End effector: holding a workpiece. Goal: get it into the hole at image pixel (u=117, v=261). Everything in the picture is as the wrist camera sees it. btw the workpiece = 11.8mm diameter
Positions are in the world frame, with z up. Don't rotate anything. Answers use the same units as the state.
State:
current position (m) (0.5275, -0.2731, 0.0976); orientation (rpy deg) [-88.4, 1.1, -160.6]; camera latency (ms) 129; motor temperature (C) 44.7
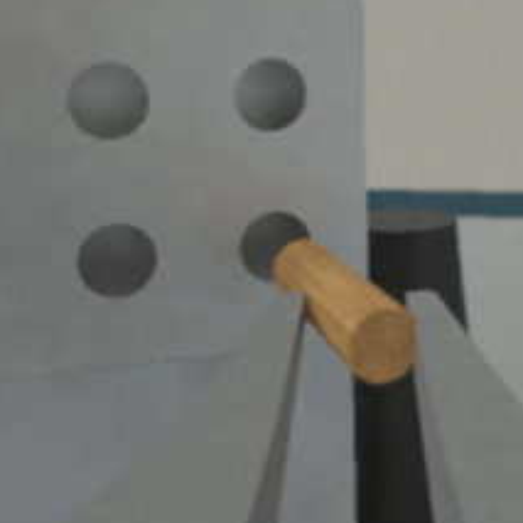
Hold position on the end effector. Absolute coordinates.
(0.5275, -0.2731, 0.0976)
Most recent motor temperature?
44.7 C
